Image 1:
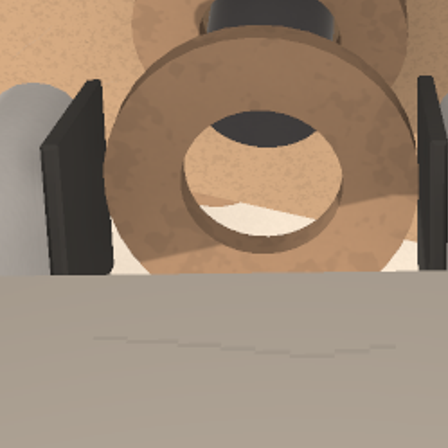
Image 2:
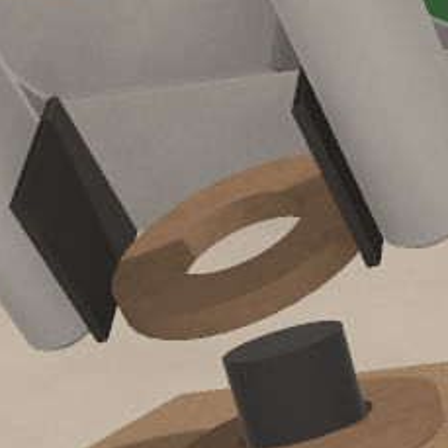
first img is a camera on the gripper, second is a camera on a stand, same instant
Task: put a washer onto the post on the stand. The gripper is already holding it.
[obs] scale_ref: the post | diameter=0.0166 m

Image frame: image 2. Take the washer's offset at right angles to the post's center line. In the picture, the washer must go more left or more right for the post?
More right
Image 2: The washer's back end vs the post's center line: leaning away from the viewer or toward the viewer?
toward
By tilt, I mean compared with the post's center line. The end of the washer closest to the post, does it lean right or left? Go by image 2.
It leans right.
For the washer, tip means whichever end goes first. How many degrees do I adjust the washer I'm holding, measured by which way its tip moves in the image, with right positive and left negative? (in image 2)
-8°
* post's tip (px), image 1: (263, 101)
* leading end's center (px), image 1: (263, 167)
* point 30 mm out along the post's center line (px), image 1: (242, 293)
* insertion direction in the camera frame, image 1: [0.02, -0.69, 0.73]
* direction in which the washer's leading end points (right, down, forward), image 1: [-0.01, -0.41, 0.91]
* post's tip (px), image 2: (281, 341)
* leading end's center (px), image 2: (248, 257)
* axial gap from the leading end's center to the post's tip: 12.0 mm
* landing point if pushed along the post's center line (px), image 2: (273, 344)
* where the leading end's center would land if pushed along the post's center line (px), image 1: (270, 97)
